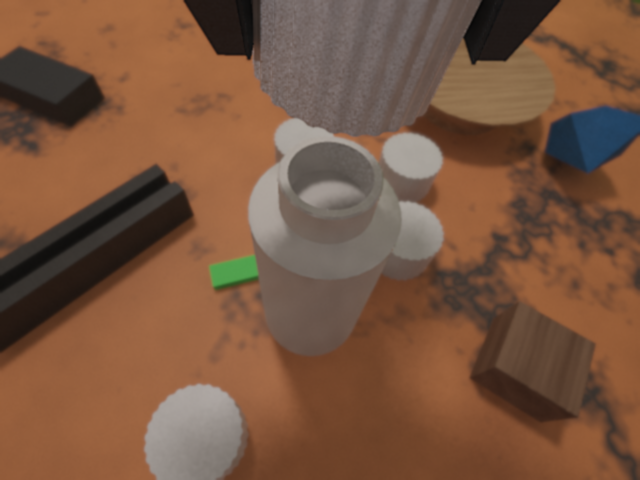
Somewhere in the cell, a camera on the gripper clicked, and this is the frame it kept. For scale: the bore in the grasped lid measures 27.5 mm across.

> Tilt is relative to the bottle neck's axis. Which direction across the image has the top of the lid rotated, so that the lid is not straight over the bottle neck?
Right

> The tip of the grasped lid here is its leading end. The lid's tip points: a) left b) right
a

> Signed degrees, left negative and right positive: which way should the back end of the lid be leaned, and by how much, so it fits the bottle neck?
-4°
